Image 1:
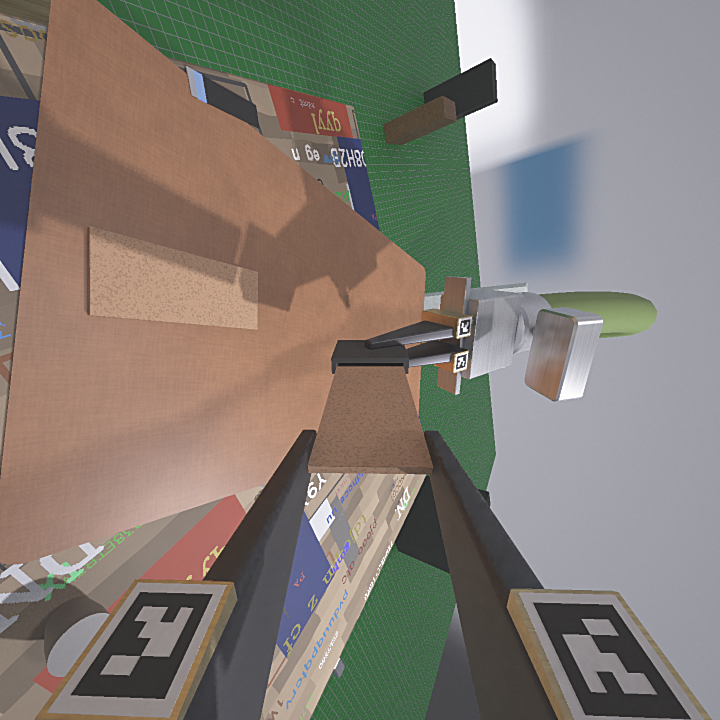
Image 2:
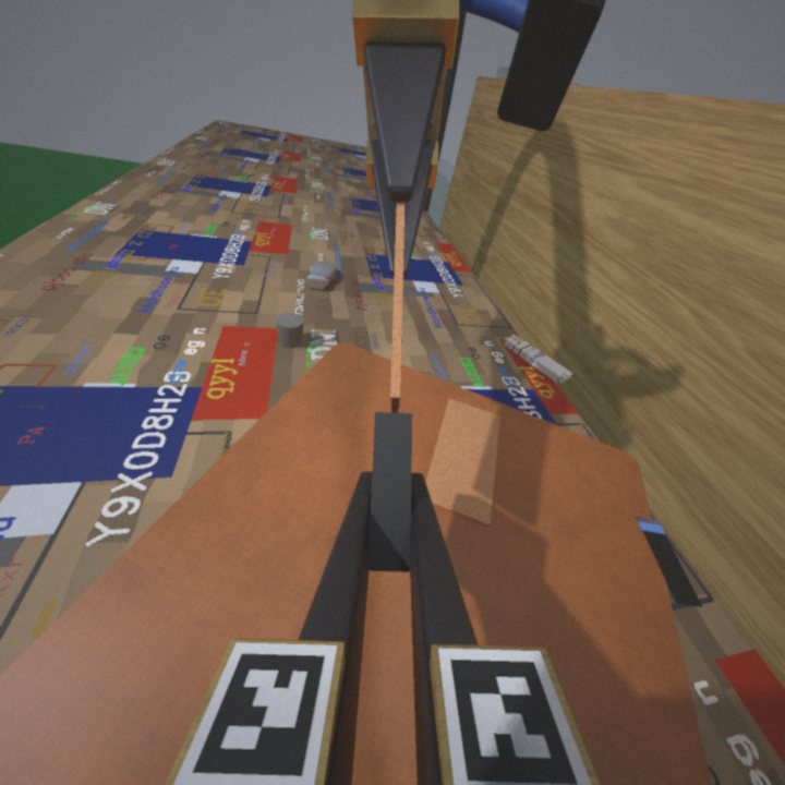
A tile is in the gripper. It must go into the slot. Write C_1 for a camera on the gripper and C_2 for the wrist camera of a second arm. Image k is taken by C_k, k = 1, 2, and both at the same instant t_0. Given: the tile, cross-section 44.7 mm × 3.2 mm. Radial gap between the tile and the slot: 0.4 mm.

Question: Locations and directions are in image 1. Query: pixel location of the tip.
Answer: (369, 368)

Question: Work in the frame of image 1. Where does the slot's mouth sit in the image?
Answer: (369, 366)

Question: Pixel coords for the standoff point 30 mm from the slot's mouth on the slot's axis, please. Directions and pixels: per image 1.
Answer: (369, 383)

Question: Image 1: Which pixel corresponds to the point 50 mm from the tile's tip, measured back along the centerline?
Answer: (370, 404)

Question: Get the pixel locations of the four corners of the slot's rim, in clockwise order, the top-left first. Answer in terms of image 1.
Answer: (337, 363), (403, 363), (402, 368), (337, 368)

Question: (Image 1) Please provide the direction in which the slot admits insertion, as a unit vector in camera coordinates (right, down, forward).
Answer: [0.03, -0.34, 0.94]

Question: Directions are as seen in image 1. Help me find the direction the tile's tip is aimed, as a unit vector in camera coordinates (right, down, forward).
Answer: [0.03, -0.34, 0.94]

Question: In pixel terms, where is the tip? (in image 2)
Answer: (395, 410)

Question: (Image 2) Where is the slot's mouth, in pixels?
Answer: (393, 425)

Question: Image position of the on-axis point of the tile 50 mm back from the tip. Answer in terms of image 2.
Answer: (398, 298)

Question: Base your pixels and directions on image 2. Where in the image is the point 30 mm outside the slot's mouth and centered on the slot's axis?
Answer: (395, 354)

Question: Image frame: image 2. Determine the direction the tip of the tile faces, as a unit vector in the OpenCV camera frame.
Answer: [-0.03, 0.97, -0.25]

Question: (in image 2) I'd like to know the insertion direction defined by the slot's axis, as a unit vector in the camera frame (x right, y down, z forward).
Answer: [-0.03, 0.97, -0.25]

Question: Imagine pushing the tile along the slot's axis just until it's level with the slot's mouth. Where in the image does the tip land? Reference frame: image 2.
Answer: (394, 425)

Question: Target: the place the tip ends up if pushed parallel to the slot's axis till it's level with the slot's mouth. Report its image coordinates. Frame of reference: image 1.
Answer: (369, 365)

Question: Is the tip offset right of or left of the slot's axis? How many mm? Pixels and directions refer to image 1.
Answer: 0.0 mm
